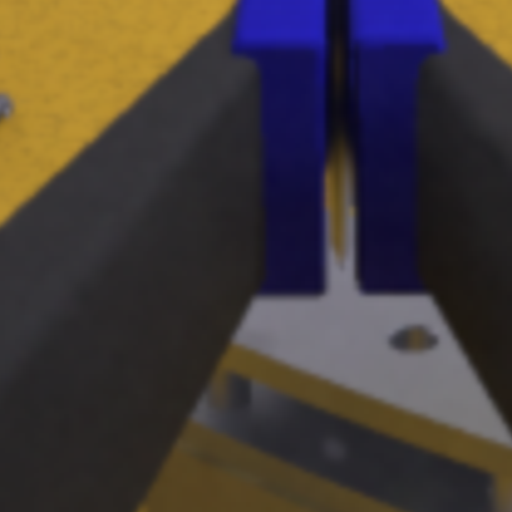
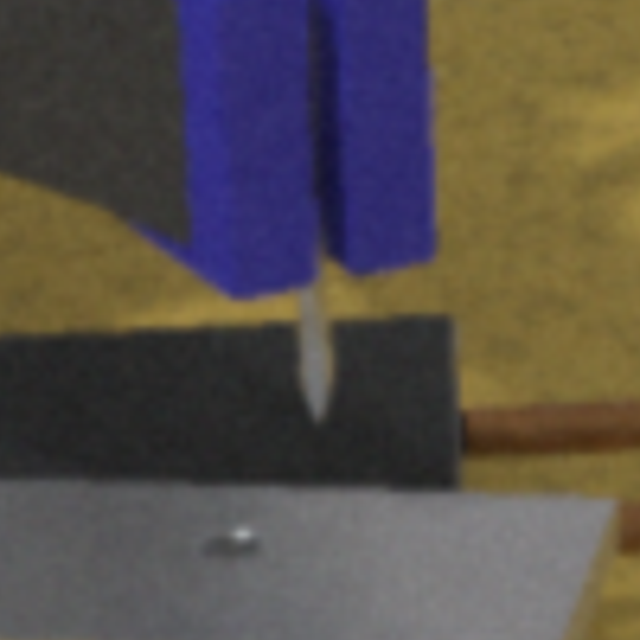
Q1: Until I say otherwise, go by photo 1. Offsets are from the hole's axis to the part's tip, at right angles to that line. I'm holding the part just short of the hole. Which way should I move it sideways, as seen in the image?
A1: Right.
